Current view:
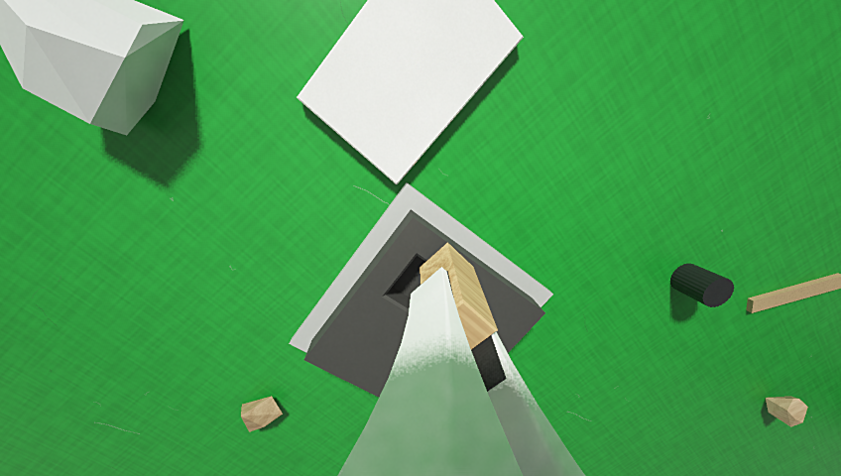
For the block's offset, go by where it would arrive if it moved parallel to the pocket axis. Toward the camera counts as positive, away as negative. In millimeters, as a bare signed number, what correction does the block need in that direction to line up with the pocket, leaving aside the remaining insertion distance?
-11.9
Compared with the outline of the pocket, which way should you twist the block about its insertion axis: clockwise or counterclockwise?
Twist it counterclockwise.
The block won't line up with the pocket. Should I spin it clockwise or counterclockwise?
Spin it 7° counterclockwise.
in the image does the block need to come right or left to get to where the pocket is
left
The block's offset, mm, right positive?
13.1 mm
